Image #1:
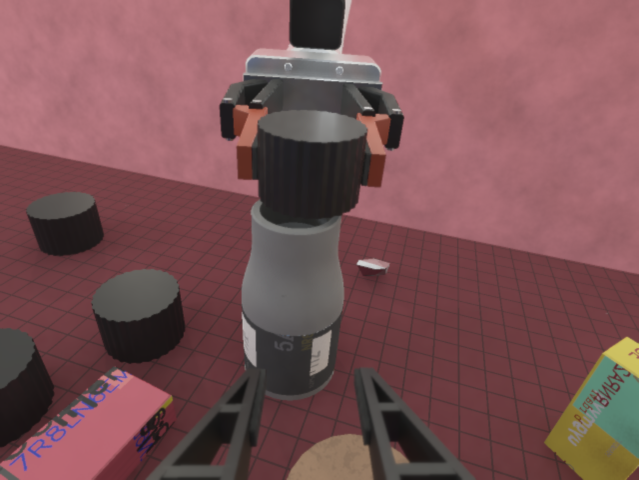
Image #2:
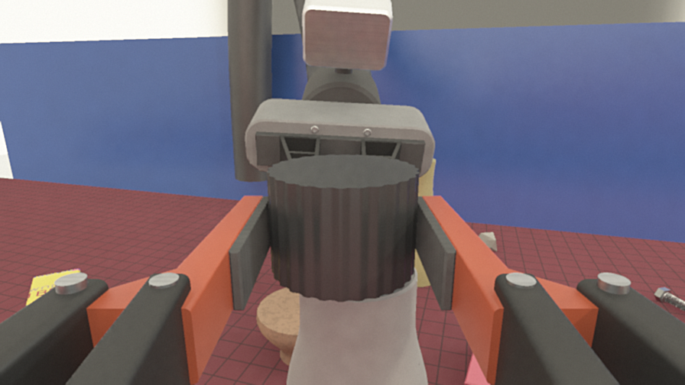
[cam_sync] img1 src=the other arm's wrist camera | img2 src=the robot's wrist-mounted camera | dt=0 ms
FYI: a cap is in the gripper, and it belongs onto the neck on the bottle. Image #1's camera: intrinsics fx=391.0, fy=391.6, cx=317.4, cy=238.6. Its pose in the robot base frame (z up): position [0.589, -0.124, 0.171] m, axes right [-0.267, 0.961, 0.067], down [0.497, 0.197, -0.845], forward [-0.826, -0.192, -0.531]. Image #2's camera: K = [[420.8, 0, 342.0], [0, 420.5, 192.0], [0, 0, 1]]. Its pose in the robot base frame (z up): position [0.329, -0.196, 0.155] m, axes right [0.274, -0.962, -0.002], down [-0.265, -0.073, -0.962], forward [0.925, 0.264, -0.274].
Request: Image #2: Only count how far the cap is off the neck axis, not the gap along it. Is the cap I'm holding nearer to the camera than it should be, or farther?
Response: It's nearer than it should be.
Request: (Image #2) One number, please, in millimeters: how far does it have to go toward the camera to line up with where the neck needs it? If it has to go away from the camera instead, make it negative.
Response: -6.1 mm
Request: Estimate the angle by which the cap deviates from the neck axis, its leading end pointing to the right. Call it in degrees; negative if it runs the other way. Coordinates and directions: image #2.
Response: 0
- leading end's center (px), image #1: [308, 194]
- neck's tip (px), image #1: [296, 209]
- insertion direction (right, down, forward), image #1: [-0.07, 0.84, 0.53]
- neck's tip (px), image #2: [357, 269]
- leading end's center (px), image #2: [343, 265]
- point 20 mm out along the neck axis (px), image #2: [358, 210]
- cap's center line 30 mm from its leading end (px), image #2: [343, 169]
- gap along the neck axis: 0.44 cm
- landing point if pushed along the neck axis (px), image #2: [343, 278]
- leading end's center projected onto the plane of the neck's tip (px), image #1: [308, 203]
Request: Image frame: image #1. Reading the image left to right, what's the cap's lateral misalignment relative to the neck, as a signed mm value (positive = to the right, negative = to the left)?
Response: +4.8 mm
